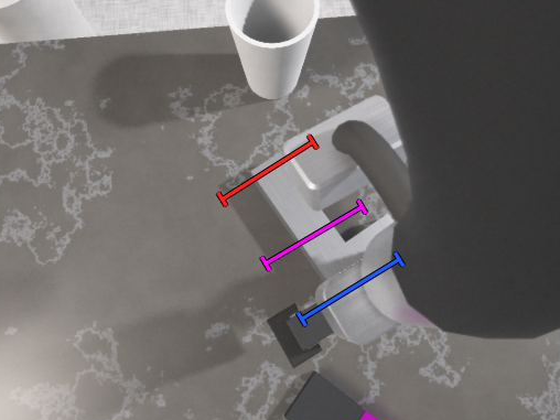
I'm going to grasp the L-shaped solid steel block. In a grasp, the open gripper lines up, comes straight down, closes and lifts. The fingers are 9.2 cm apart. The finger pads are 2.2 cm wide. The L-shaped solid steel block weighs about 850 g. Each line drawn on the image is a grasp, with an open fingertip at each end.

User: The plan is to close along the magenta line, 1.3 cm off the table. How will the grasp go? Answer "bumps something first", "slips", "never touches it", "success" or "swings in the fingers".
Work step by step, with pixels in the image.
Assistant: Open fingertips: (265, 263) and (362, 206)
Way in: clear.
The fingers overlap it by 1.0 cm from their tips.
Width at the pads: 3.0 cm
Once gripped, the pads press on it head-on.
Weight: about 850 g
Center of mass: (323, 229), 0.9 cm horizontally from the middle of where it's gripped
The pads can hold that.
Answer: success
